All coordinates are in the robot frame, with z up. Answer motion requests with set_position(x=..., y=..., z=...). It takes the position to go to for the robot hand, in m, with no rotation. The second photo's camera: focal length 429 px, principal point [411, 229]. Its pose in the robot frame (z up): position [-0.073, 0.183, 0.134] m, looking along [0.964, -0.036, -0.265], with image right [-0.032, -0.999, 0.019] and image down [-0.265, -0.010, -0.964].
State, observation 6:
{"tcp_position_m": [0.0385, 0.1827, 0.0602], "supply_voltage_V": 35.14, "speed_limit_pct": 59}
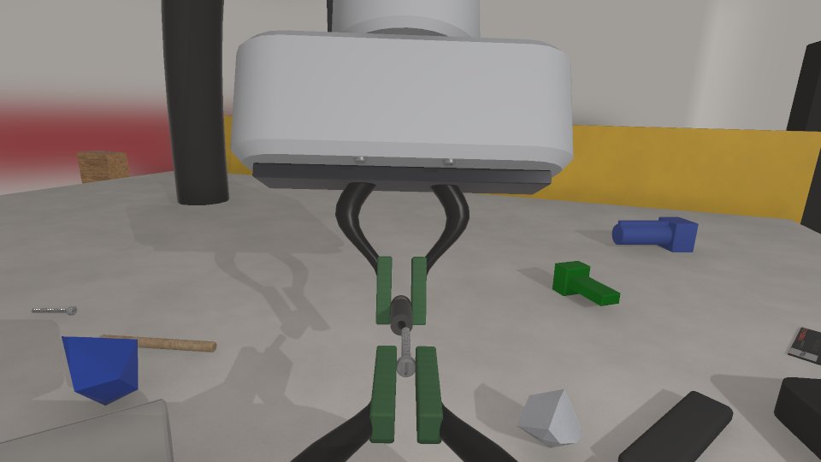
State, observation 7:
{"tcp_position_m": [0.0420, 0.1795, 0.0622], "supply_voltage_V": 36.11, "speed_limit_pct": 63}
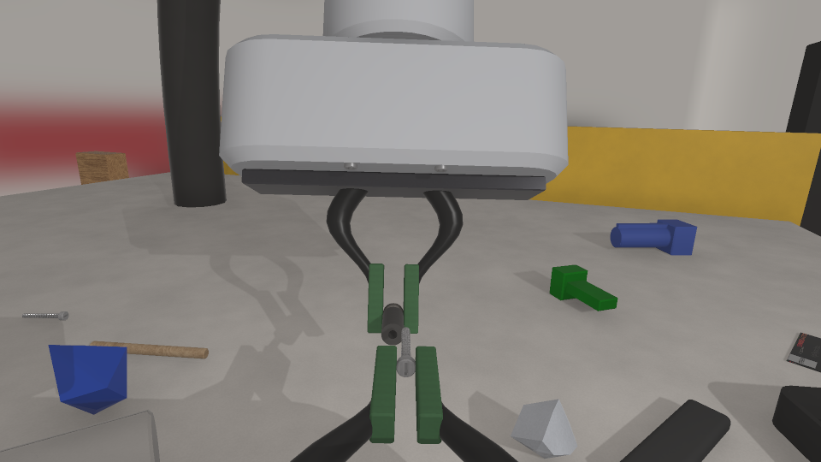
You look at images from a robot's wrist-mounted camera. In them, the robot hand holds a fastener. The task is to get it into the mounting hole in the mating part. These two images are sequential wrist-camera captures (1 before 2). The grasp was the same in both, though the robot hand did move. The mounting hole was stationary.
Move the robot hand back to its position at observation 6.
set_position(x=0.0385, y=0.1827, z=0.0602)
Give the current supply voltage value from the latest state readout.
36.11 V
